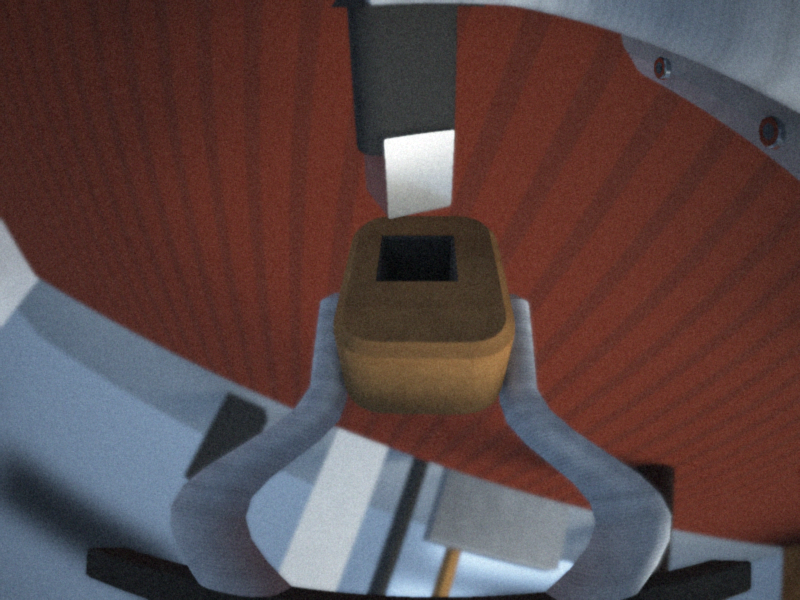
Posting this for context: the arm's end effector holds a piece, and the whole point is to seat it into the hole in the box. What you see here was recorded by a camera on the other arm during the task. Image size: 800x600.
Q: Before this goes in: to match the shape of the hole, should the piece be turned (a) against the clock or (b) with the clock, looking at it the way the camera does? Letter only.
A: b
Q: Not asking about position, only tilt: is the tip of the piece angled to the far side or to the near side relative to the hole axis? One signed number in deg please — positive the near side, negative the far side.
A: 0.9
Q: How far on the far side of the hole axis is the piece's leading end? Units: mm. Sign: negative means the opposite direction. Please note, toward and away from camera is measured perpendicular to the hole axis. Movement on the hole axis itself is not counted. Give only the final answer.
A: 4.0
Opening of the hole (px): (417, 256)
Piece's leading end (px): (407, 198)
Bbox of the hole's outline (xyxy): [378, 237, 455, 279]
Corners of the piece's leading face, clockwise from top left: (368, 192), (422, 181), (448, 206), (389, 219)
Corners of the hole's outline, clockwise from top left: (384, 237), (451, 237), (455, 279), (378, 279)
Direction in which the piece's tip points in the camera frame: [0.03, 0.73, 0.68]
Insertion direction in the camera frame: [0.04, 0.72, 0.69]
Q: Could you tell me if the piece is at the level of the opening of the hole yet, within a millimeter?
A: No
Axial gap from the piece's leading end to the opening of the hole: 9.2 mm
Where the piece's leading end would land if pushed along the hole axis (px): (408, 243)
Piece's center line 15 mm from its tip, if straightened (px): (404, 113)
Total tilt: 1.1°
